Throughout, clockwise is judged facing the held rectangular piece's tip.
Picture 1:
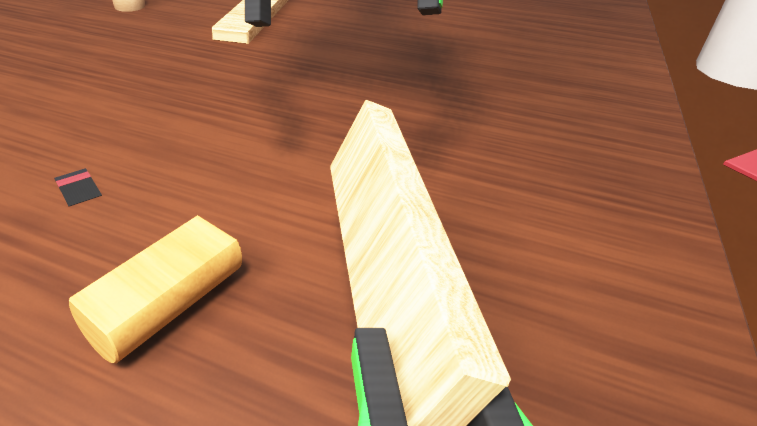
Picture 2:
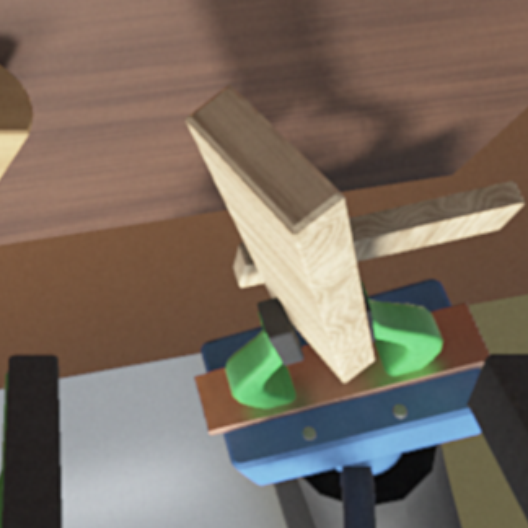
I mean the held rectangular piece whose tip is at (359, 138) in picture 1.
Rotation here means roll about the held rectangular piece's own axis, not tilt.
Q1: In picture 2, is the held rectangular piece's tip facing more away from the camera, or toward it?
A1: Toward

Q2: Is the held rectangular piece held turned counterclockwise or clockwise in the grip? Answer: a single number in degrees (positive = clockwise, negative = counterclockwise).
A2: -22.0

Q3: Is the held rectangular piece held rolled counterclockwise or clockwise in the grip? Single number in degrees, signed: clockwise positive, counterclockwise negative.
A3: -22.0
